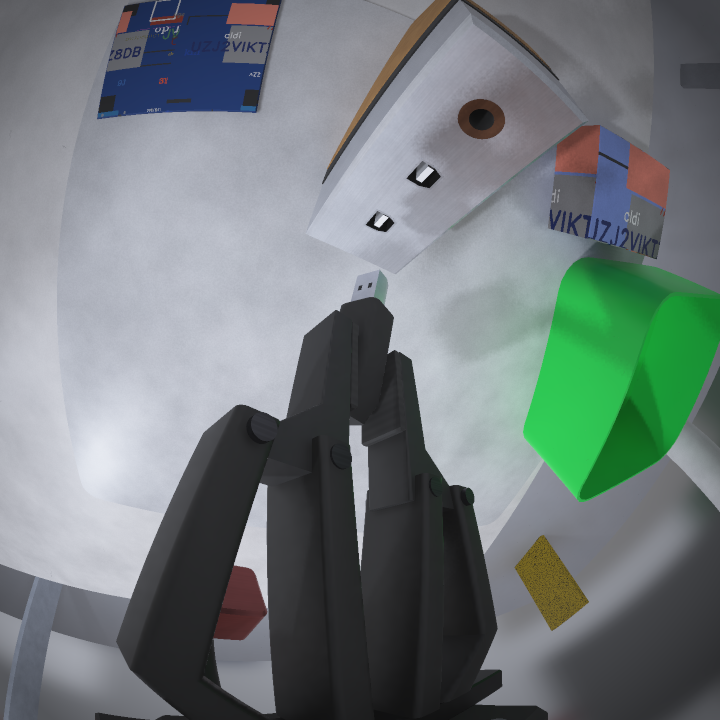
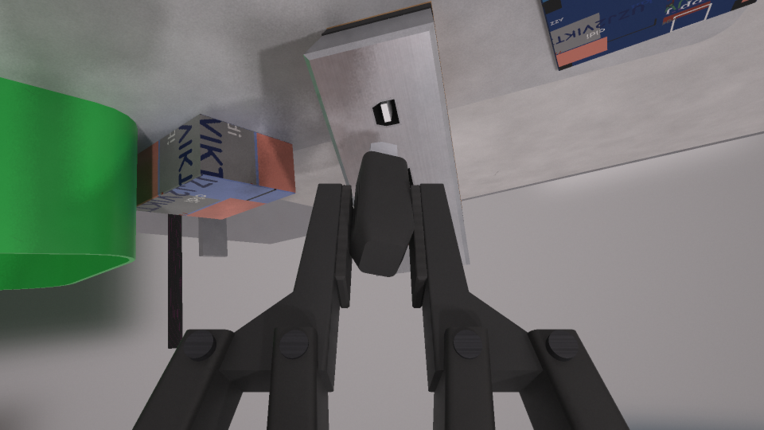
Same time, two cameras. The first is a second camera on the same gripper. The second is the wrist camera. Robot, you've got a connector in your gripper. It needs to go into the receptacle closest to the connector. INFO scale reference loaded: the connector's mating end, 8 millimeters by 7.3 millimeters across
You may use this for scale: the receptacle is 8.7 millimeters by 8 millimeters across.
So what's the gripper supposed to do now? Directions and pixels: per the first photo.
Tilt the connector's rear end 3 degrees right and 3 degrees away from the camera, pivoting on its tip. Twist it 28 degrees counterclockwise, as seen from its rear end. Move the connector 0.001 m left and 0.002 m away from the camera. Then push it straight in.
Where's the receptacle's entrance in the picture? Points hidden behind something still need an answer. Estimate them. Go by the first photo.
(380, 222)
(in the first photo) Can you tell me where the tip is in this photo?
(374, 279)
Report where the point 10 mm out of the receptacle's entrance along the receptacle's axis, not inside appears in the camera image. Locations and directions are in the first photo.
(377, 242)
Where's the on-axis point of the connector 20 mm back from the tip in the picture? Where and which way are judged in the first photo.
(362, 334)
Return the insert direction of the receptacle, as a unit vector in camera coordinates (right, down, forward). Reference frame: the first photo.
[0.15, -0.91, 0.39]
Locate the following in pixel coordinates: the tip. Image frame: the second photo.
(381, 154)
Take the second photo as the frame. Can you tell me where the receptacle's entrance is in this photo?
(385, 113)
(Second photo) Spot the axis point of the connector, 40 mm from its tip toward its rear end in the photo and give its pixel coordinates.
(381, 243)
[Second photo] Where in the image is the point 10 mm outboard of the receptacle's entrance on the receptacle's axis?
(383, 124)
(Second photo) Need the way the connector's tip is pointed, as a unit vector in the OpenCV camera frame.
[0.00, -0.58, 0.81]
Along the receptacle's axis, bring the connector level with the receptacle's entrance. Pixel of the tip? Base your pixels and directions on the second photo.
(386, 119)
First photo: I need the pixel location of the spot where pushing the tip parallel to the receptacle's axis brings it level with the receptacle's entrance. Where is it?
(384, 219)
